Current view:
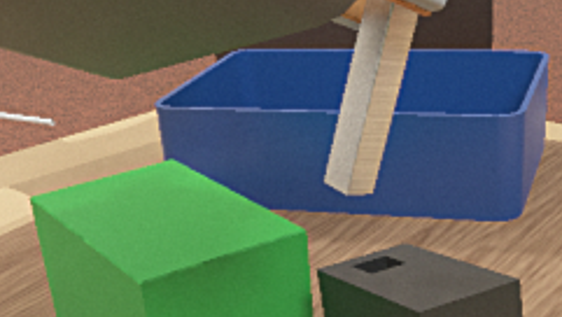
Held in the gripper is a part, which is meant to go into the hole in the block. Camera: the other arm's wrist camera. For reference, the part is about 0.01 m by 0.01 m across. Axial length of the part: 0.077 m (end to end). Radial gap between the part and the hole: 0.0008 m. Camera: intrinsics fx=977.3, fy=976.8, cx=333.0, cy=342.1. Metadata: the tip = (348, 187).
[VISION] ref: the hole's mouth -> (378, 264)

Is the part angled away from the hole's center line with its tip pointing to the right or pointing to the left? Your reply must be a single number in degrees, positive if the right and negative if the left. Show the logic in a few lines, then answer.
Tip at (348, 187)
30 mm back along its center line: (374, 77)
If it were straight, that would be at (332, 74)
The difference has a component of 41.2 px to the right
At about 3.86 px/mm, that's 41.2 / 3.86 = 10.7 mm
Its rear end leans asin(10.7 / 30) = 21° that way, so its tip points to the left
Answer: -21
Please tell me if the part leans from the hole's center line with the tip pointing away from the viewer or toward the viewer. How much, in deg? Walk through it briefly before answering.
If it were straight, the part would be seen about 78° from end-on
It's seen about 73° from end-on
Its rear end leans 78 - 73 = 5° toward the viewer, so its tip points away from the viewer
Answer: 5° away
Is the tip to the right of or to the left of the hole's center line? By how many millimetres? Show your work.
Tip at (348, 187), hole at (378, 264)
Gap along the axis ≈ 23.2 mm
Pushed straight in, it lands at (359, 268)
Its miss has a component of 19.3 px to the left
Scale that way ≈ 3.57 px/mm
Offset = 19.3 / 3.57 = 5.4 mm
Answer: 5.4 mm left
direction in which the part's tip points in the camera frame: [-0.22, 0.87, 0.43]
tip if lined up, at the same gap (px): (368, 183)
